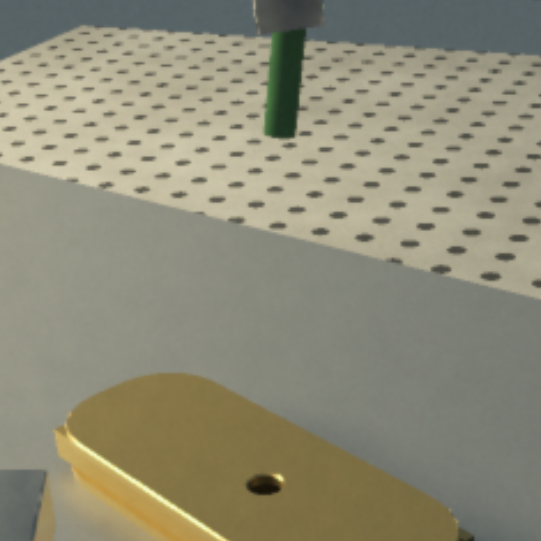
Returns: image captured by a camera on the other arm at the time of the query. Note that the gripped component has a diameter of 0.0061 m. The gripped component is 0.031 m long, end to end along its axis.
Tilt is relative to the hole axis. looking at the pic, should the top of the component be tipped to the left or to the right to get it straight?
left

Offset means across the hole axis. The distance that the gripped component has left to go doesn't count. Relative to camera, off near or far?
Near
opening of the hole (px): [265, 484]
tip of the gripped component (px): [279, 134]
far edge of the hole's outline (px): [264, 474]
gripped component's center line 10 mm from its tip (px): [284, 78]
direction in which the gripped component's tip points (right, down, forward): [-0.08, 0.83, 0.55]
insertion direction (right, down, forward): [0.05, 0.80, 0.59]
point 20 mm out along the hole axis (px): [261, 409]
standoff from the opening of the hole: 81.1 mm
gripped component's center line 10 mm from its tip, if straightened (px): [277, 78]
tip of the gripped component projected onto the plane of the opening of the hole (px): [291, 492]
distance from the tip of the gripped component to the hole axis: 7.0 mm
